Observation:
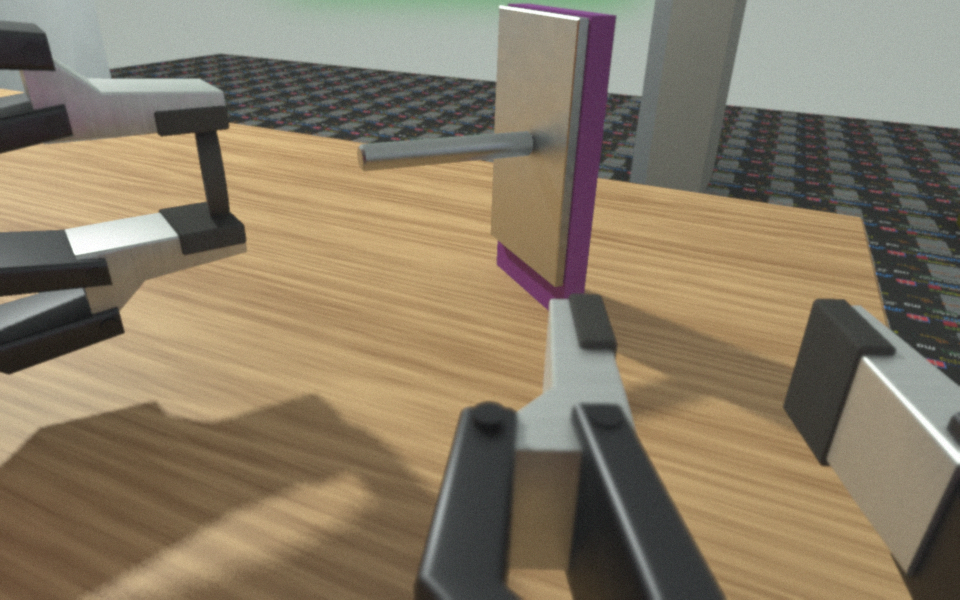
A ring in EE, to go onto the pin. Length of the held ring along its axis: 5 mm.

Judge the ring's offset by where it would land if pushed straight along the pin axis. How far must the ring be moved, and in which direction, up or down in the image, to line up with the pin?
1 mm down
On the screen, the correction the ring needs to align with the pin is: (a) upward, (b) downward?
(b) downward
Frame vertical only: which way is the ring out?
Toward the top
